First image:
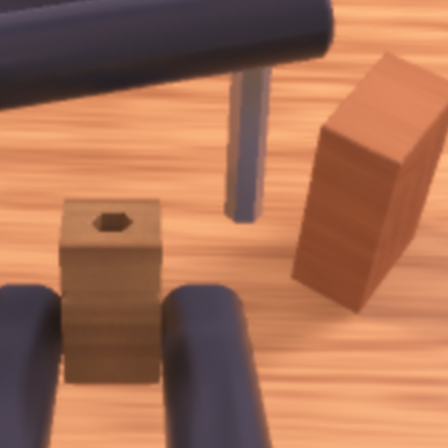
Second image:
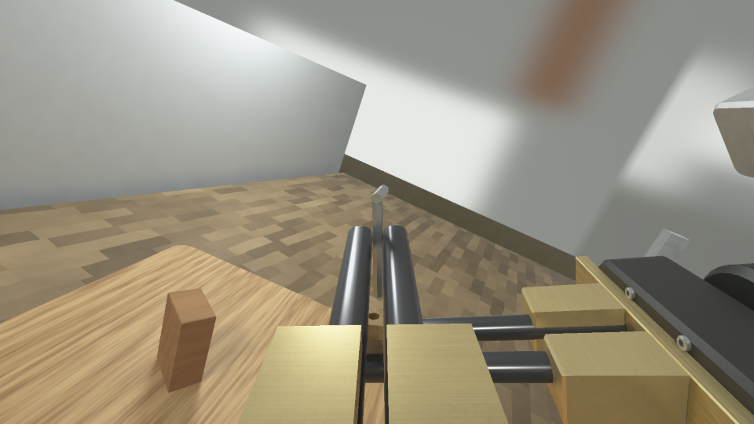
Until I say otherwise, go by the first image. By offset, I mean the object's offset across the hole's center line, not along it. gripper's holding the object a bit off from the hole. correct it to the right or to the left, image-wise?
to the left
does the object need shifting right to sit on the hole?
no
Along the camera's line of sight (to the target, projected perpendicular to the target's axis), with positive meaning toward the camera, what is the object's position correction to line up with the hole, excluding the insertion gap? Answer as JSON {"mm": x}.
{"mm": 1.9}
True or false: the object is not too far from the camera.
False
